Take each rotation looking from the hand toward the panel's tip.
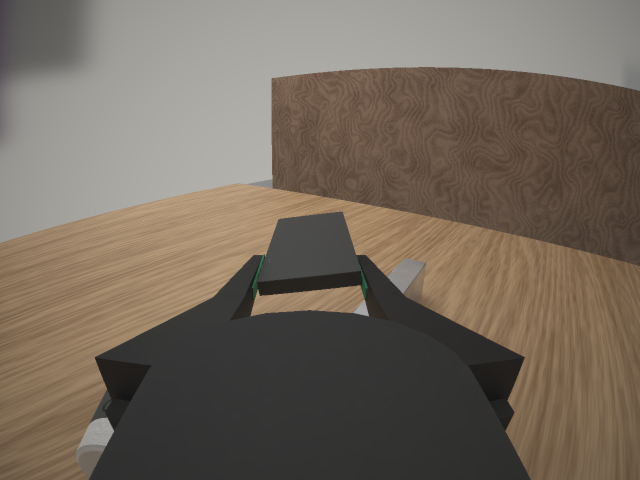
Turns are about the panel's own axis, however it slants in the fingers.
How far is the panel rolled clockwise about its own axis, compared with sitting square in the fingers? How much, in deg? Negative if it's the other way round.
-7
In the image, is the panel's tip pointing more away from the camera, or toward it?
away
